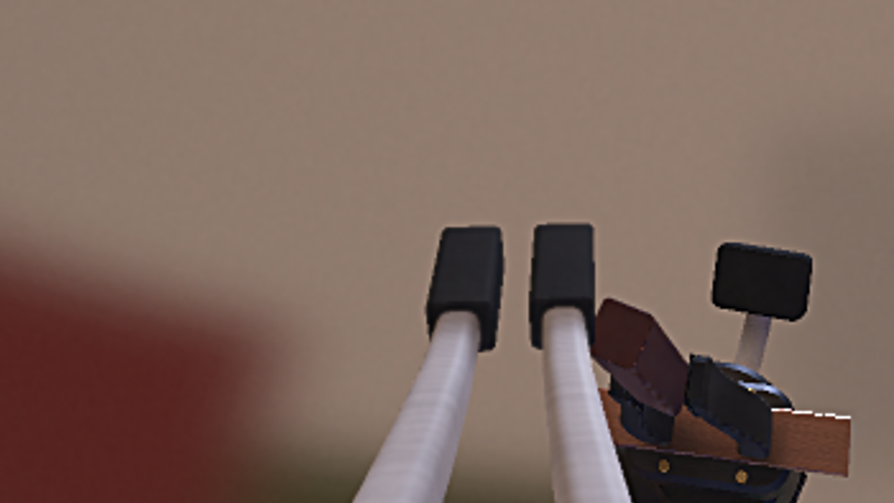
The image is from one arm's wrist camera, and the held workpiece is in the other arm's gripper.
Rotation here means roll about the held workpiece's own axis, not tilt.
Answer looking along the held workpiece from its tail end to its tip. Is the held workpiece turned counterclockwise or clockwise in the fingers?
counterclockwise
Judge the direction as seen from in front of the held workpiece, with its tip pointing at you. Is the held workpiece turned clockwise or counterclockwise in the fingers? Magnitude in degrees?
clockwise, 15.5°
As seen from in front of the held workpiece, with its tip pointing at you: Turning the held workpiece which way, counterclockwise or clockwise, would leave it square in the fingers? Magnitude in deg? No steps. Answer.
counterclockwise, 15.5°
